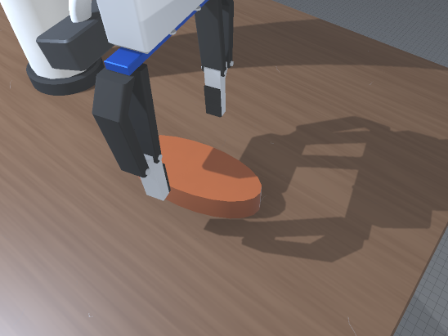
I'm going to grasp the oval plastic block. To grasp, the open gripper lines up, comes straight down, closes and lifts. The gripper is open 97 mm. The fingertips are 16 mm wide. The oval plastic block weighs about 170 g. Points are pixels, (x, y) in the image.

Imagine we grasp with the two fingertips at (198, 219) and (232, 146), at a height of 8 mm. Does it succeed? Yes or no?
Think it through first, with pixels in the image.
Way in: clear.
The fingers overlap it by 20 mm from their tips.
Width at the pads: 59 mm
Once gripped, the pads press on it about 5° from head-on.
Weight: about 170 g
Center of mass: (194, 175), 22 mm horizontally from the middle of where it's gripped
The pads can hold that.
Answer: Yes
